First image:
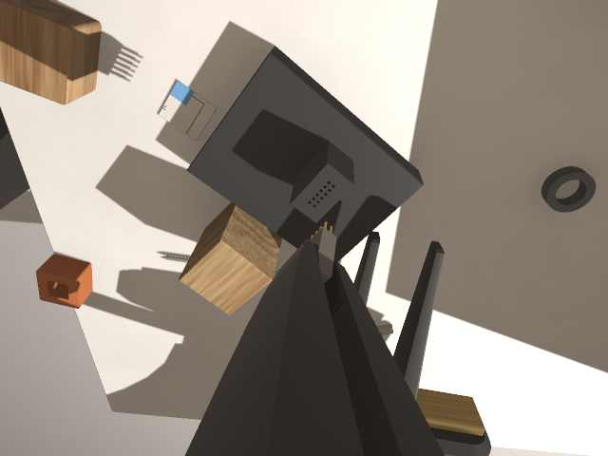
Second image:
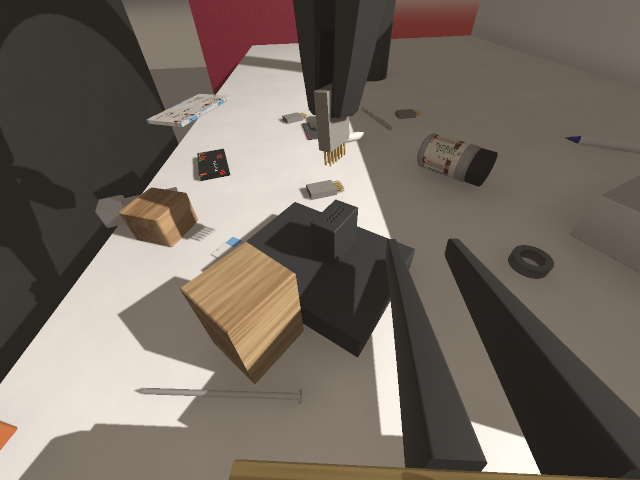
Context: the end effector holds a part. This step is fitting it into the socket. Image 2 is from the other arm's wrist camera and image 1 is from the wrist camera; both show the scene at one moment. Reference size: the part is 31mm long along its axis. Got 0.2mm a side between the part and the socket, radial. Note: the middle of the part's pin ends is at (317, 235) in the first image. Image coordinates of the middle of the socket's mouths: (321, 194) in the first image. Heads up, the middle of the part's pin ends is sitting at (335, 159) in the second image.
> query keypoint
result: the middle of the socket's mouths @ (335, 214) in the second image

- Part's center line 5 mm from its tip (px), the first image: (315, 242)
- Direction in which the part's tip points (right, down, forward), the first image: [0.13, -0.51, 0.85]
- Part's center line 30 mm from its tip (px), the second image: (331, 88)
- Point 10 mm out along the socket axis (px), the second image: (335, 199)
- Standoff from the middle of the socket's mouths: 32.6 mm
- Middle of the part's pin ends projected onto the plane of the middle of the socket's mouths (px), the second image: (334, 214)
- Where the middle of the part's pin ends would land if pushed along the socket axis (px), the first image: (321, 194)
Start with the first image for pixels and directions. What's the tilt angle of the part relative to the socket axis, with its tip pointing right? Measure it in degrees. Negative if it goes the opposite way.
3
